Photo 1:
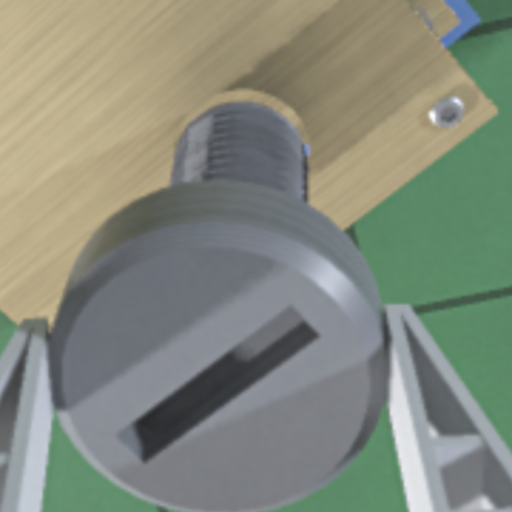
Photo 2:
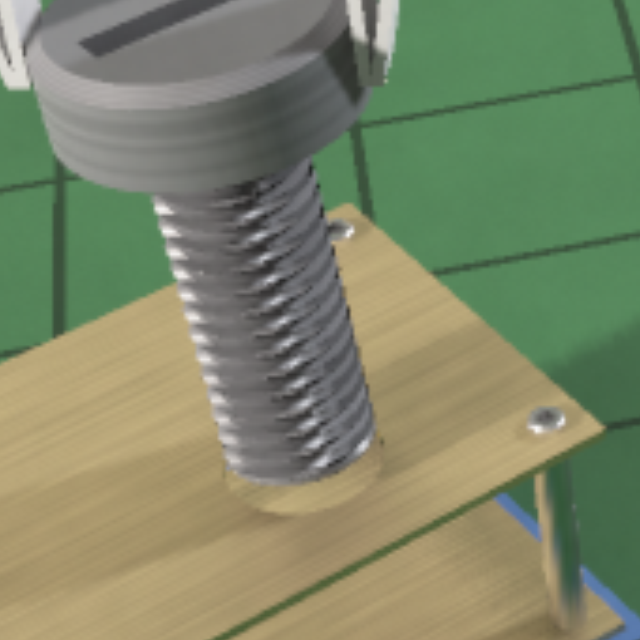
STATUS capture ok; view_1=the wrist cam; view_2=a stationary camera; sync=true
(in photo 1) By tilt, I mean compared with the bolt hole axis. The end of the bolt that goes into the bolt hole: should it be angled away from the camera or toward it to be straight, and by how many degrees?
Toward the camera, 4.4°
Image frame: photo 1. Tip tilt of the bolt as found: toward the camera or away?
As found, the tip is tilted 4.4° away from the camera.
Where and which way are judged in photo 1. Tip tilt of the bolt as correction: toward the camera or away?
As correction, the tip should be tilted 4.4° toward the camera.
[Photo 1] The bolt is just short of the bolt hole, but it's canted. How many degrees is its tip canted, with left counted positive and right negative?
-4.3°
